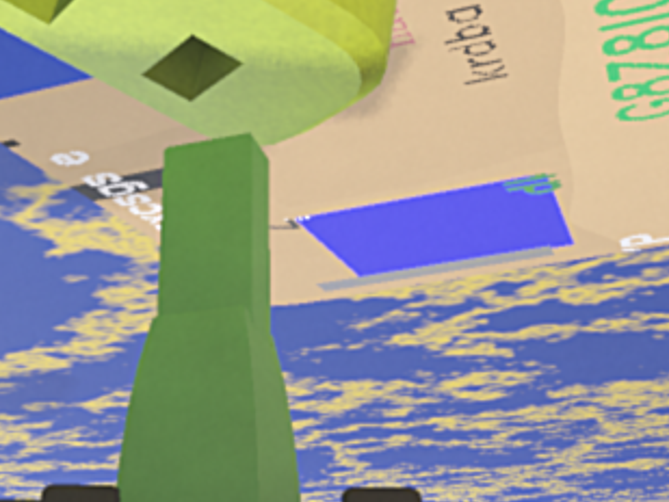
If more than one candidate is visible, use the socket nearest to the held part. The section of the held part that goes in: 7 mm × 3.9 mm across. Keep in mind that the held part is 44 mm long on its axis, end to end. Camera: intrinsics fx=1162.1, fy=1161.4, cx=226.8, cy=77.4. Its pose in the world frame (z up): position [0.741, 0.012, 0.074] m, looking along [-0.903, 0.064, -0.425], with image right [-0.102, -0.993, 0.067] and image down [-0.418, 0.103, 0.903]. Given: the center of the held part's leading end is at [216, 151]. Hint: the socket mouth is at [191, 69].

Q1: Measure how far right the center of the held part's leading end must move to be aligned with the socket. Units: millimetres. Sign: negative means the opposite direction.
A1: -3

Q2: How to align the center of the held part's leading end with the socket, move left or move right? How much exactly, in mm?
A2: Left, 3 mm

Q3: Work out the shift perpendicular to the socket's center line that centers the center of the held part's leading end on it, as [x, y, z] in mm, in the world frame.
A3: [0.3, 3.4, -0.9]

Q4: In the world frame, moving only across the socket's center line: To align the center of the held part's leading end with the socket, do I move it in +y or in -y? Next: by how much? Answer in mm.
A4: +y, 3 mm

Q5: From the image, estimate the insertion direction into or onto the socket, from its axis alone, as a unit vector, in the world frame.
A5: [-0.20, -0.24, -0.95]

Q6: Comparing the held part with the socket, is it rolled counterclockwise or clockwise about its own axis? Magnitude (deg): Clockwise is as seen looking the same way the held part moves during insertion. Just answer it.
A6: Clockwise, 36 degrees

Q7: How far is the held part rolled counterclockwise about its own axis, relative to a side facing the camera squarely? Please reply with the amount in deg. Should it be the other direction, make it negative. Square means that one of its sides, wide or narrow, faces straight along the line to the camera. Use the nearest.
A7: 21

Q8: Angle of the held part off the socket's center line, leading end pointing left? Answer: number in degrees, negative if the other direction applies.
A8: 11

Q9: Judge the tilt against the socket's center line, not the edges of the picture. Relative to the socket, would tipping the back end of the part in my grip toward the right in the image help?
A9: No
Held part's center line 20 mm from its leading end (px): [212, 415]
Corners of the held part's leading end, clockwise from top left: [164, 146], [252, 131], [269, 155], [183, 170]
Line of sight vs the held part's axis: 61 degrees

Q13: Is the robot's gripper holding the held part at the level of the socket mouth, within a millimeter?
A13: No
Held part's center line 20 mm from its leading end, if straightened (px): [154, 404]
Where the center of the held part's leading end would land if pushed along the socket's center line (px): [234, 76]
